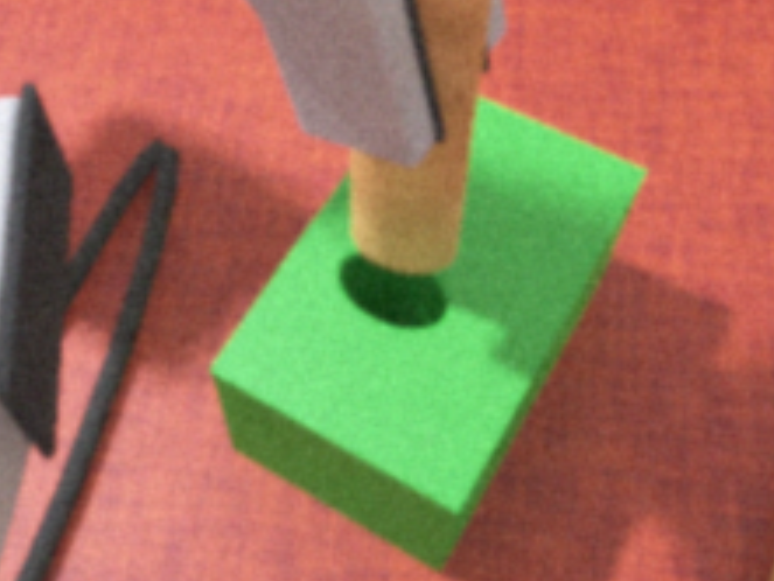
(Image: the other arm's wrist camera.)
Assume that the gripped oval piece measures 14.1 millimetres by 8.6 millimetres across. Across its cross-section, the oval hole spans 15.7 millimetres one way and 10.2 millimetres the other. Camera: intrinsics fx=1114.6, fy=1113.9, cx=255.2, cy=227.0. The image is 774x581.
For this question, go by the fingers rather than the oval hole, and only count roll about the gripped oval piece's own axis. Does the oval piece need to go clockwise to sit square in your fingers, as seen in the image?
Yes
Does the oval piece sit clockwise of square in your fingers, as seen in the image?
No
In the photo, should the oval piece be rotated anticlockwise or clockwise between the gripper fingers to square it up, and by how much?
It should be rotated 12° clockwise between the fingers.
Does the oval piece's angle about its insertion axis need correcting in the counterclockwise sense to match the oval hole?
No.
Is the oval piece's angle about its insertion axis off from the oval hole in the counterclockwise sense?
Yes.
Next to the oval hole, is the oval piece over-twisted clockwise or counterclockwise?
counterclockwise
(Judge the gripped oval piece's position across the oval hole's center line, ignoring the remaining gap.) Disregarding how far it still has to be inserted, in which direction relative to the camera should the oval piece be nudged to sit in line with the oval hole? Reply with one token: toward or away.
toward
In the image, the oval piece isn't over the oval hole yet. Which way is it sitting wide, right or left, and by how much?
Right, 1 mm
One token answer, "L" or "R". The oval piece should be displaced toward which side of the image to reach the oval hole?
L
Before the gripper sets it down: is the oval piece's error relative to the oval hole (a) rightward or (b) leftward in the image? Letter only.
a
